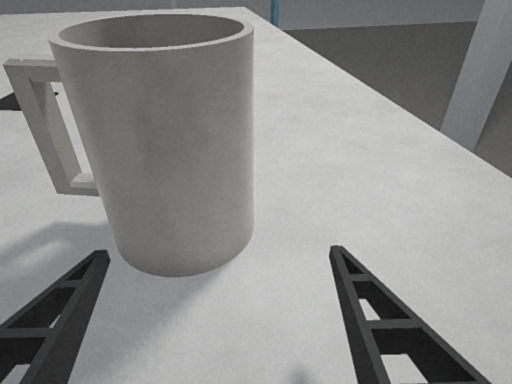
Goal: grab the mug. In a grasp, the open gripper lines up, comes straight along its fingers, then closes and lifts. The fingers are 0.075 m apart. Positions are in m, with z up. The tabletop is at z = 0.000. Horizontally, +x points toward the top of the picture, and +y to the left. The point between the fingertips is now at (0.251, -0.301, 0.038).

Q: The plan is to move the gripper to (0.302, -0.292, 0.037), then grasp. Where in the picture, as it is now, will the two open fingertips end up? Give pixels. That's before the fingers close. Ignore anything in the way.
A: (131, 175) and (292, 173)

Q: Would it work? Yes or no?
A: No

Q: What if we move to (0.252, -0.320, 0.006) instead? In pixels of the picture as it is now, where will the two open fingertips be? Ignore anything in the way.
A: (180, 309) and (367, 305)
